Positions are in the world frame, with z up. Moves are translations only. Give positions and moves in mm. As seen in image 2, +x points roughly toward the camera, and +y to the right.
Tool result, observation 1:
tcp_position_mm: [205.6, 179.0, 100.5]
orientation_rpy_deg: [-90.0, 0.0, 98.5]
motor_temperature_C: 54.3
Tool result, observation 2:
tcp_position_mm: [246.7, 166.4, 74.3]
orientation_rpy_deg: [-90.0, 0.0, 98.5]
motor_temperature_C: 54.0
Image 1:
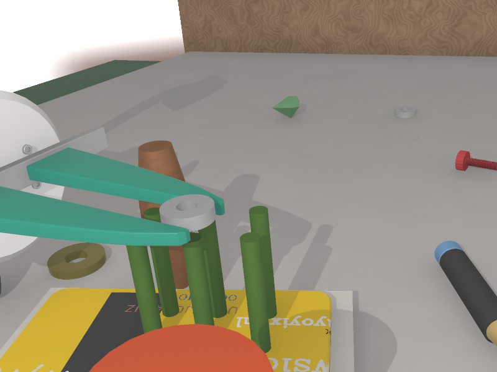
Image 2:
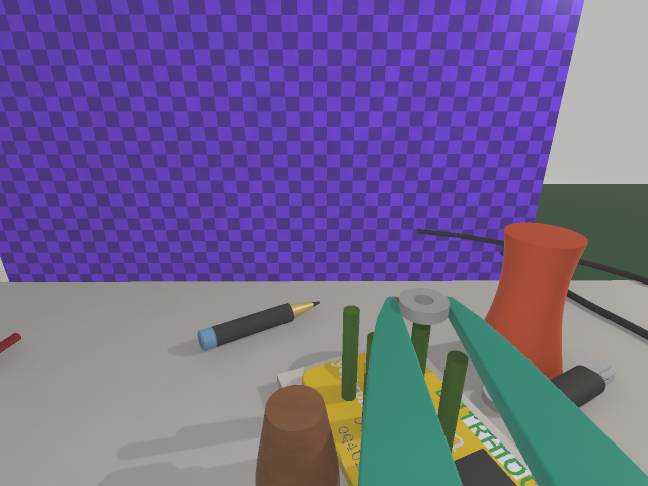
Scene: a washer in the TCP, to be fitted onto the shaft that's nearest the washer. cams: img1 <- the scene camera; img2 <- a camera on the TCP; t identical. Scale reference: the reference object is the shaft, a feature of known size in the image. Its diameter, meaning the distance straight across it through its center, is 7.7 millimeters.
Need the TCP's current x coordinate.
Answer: 246.7
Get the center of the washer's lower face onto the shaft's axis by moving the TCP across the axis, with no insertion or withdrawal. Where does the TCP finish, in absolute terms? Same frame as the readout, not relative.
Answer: [246.3, 166.8, 74.3]
